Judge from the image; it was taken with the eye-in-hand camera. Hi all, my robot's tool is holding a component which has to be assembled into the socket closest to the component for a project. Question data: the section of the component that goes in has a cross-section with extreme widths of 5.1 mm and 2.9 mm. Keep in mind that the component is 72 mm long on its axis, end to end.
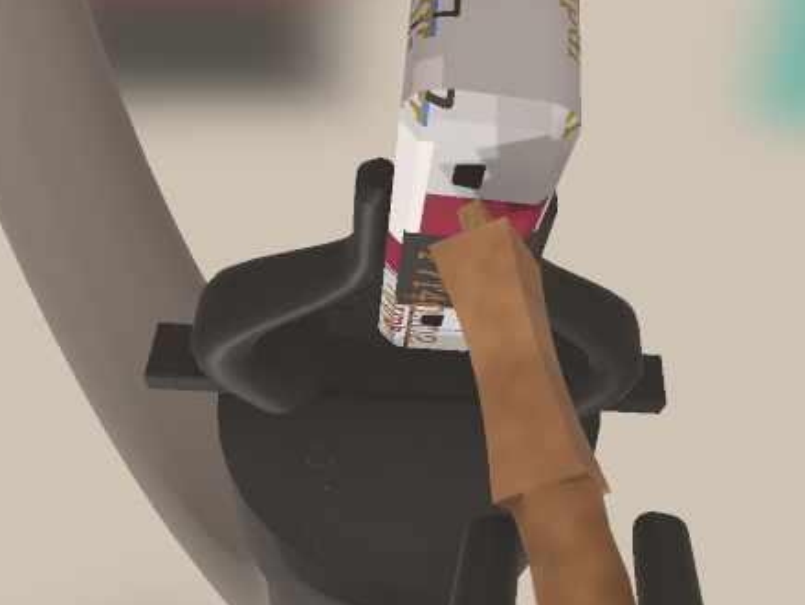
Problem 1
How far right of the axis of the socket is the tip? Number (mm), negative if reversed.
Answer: 0.9
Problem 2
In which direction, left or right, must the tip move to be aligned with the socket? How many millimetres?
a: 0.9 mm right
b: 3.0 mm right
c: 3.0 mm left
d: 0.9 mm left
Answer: d
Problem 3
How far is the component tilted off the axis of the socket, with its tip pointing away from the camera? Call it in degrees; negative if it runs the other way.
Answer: 4
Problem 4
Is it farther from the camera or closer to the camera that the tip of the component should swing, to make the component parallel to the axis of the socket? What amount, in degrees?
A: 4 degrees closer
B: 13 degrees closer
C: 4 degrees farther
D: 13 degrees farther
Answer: A
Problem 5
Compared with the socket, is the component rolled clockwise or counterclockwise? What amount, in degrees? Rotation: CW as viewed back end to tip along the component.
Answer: Counterclockwise, 26 degrees
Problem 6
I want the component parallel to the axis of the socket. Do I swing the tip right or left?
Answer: Right
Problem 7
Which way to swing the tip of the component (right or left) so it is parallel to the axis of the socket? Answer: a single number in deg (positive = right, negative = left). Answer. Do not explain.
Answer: 16
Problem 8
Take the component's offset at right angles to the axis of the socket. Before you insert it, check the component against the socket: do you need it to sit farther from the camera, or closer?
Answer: Closer
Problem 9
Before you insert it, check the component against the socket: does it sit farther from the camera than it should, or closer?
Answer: Farther
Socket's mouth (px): (468, 176)
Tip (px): (474, 212)
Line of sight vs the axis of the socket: 60 degrees
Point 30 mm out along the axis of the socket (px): (452, 457)
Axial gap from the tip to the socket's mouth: 2.0 mm
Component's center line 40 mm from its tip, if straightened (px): (454, 602)
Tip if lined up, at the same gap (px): (467, 192)
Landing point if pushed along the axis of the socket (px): (475, 196)
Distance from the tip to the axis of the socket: 4.7 mm
